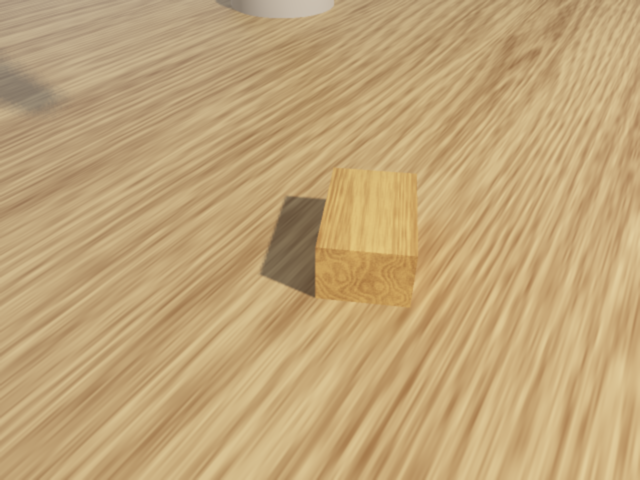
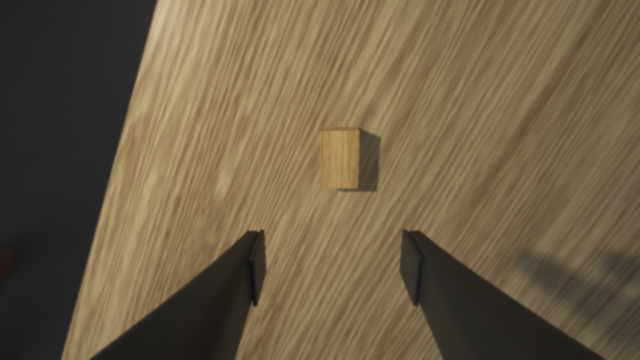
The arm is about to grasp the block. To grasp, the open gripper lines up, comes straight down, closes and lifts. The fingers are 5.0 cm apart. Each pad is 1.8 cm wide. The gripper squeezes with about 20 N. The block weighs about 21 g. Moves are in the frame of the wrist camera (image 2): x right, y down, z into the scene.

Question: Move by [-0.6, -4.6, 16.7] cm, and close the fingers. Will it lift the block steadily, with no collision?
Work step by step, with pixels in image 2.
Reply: Open fingertips: [289, 157] and [347, 157]
Their height above the table: 1.0 cm
Way in: a finger hits the block at [349, 150].
Answer: No
